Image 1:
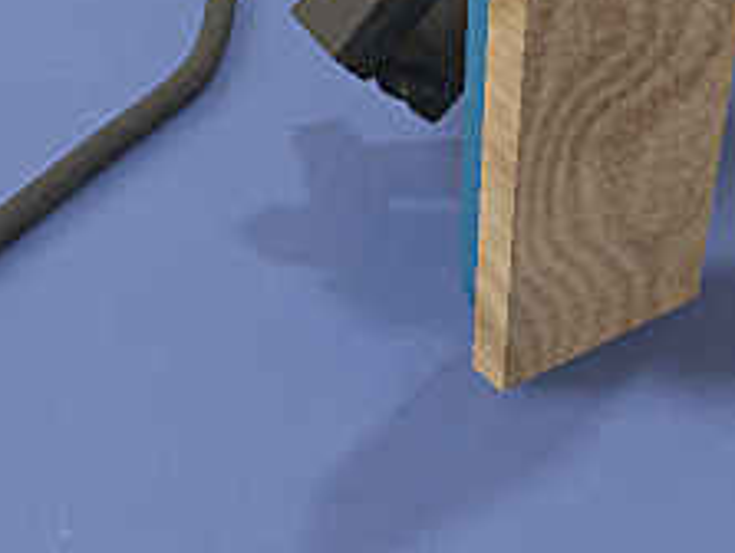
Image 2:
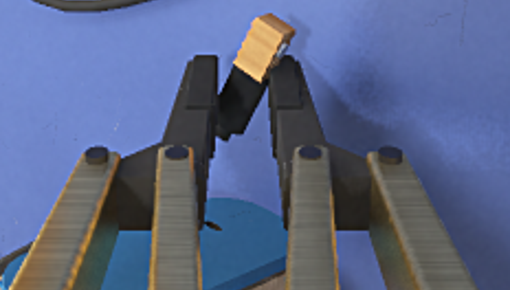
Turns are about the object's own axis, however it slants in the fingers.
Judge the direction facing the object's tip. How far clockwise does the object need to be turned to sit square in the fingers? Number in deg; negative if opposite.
+32.1
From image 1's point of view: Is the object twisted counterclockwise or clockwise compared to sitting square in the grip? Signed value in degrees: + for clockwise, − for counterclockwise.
-32.1
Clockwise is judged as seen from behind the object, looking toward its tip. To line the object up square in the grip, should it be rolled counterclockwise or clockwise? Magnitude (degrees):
Counterclockwise, 32.1 degrees
